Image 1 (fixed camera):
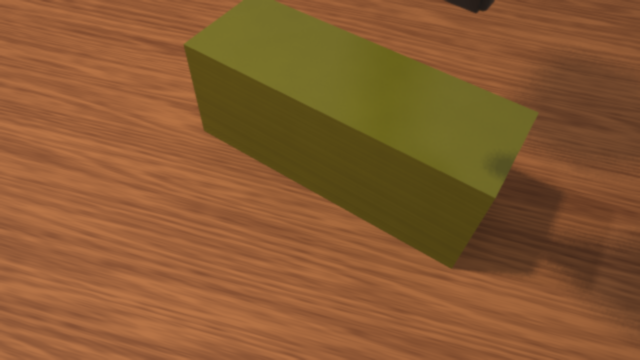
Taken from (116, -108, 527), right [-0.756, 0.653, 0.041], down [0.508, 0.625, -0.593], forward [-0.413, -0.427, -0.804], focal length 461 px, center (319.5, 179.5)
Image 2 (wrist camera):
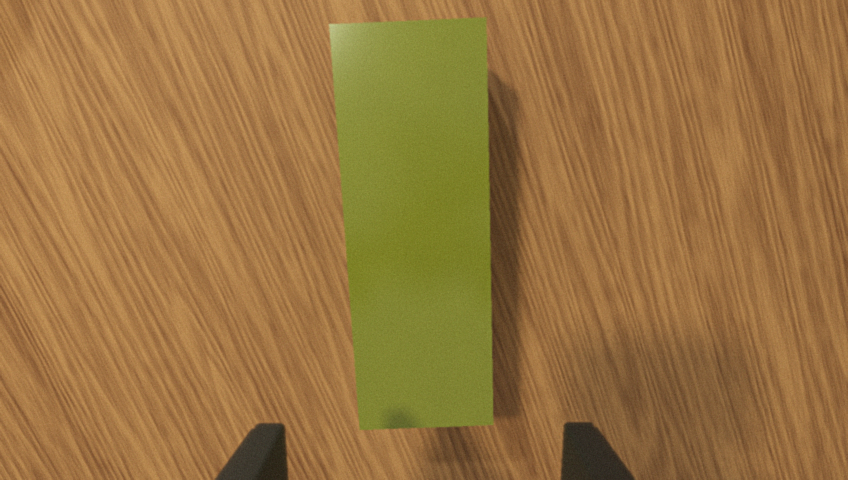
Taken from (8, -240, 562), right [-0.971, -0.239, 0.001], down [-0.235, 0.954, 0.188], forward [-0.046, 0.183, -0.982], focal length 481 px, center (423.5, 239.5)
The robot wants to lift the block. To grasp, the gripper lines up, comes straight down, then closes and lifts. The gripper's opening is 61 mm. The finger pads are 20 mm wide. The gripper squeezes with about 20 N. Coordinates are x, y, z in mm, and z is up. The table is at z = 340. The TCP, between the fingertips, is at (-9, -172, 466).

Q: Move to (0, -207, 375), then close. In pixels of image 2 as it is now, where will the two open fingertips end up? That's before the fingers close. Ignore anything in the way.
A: (347, 236) and (501, 235)

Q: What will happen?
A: It's held firmly, and lifts cleanly.

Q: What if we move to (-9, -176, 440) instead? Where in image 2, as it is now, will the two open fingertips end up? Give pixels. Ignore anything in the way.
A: (317, 394) and (538, 393)

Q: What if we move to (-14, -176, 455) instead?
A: (324, 431) and (572, 430)
